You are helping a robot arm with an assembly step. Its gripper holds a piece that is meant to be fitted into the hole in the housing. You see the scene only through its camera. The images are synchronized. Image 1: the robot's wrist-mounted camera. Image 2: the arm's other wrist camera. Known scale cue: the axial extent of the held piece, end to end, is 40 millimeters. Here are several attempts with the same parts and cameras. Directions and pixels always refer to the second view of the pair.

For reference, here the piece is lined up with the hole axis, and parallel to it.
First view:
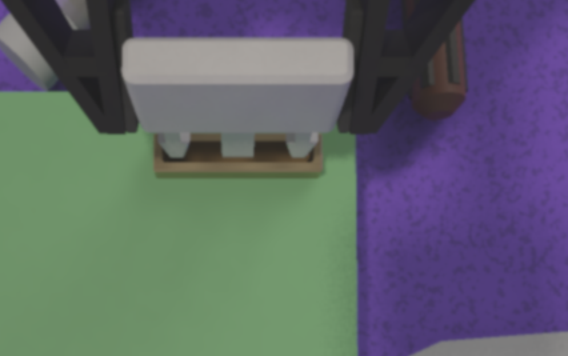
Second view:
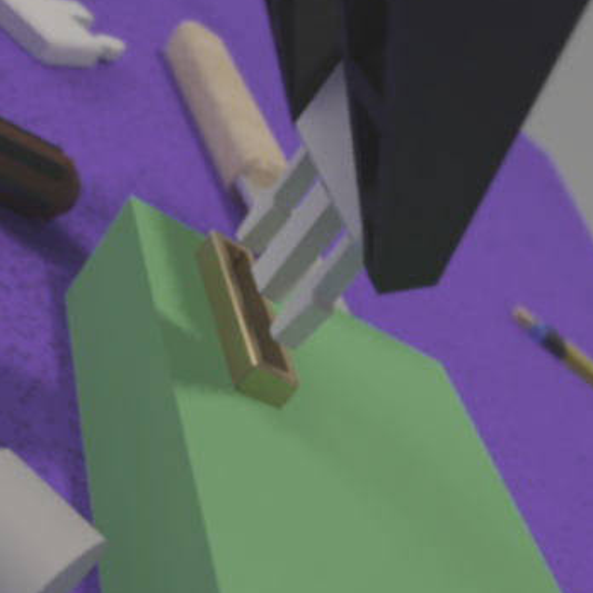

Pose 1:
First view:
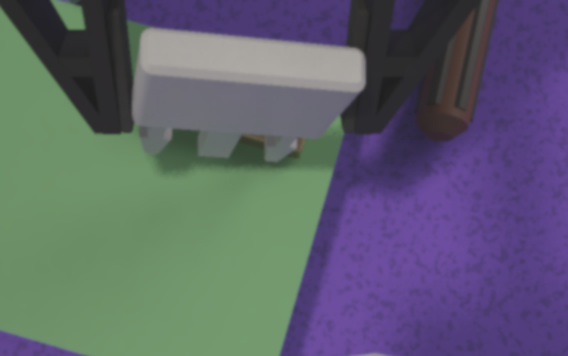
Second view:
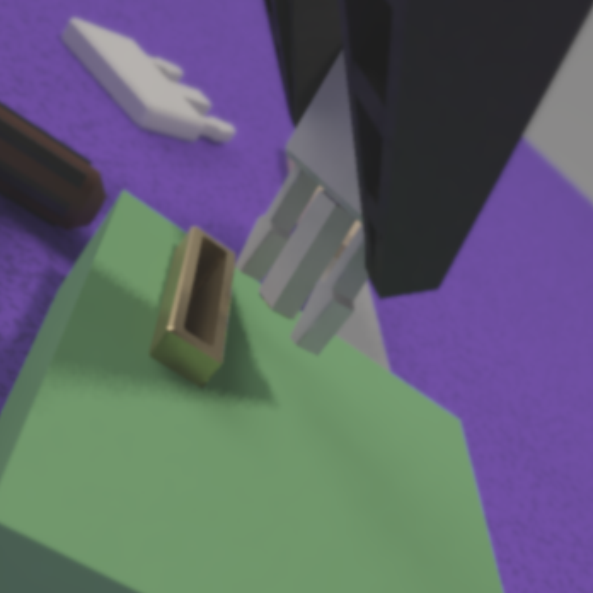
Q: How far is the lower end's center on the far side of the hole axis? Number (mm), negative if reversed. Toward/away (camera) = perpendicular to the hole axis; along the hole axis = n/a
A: 2.2

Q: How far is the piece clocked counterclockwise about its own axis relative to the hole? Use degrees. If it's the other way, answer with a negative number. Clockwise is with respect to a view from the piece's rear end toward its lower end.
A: 16
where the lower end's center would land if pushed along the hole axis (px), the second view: [262, 322]
